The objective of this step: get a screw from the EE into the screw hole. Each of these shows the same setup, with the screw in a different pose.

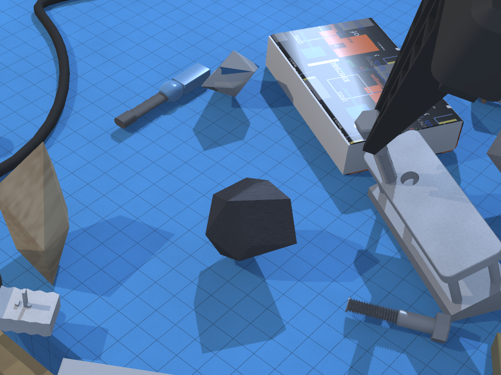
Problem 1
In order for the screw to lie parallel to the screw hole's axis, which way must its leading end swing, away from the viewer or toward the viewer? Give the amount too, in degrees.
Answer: toward, 4°
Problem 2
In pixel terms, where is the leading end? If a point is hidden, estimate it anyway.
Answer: (389, 177)
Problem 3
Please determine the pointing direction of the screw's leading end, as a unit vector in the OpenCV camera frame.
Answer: [0.31, 0.54, 0.78]

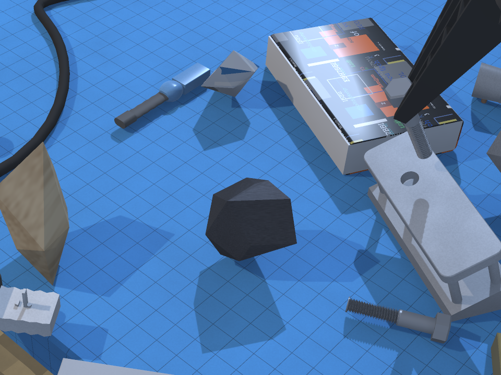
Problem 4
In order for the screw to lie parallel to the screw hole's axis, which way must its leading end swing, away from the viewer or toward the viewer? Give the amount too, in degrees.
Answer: away, 1°
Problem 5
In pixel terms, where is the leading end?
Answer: (424, 153)
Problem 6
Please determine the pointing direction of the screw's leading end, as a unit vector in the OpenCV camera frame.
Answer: [0.38, 0.60, 0.71]

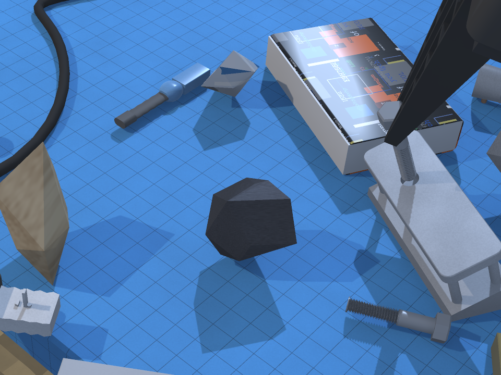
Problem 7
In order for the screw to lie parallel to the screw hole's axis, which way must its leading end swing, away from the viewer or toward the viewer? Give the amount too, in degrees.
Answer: 0°
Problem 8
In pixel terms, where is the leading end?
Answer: (408, 175)
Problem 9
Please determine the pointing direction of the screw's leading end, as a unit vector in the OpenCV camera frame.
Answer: [0.29, 0.61, 0.74]

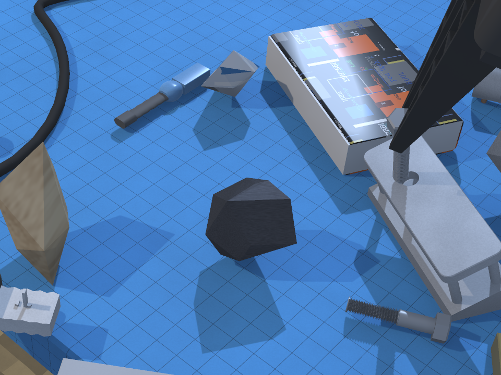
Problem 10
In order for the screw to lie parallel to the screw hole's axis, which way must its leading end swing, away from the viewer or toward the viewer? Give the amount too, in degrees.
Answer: toward, 7°
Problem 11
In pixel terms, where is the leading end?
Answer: (400, 176)
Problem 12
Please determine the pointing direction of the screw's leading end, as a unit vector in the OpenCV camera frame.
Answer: [0.11, 0.54, 0.83]

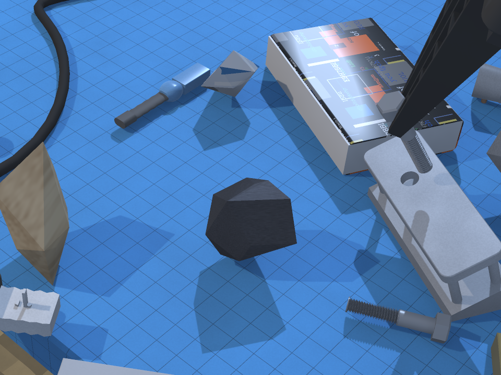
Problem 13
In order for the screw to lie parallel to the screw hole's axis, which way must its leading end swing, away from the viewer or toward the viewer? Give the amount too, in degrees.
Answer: away, 4°
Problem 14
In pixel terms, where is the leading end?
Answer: (425, 167)
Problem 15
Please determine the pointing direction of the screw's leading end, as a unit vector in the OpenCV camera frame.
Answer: [0.45, 0.61, 0.65]

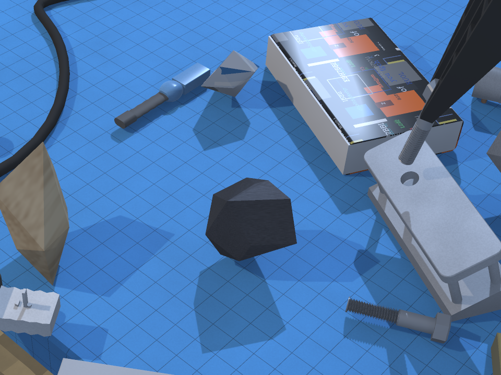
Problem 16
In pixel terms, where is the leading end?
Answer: (405, 159)
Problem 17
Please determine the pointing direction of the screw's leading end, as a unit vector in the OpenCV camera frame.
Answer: [-0.23, 0.65, 0.73]

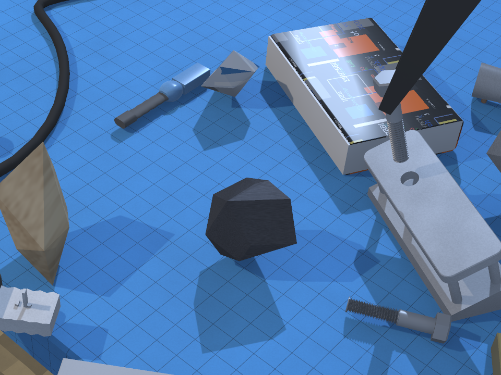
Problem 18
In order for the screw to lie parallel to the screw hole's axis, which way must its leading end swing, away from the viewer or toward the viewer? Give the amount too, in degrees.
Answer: away, 11°
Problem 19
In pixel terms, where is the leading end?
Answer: (401, 158)
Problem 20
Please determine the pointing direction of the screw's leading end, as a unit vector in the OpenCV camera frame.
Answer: [0.22, 0.75, 0.62]
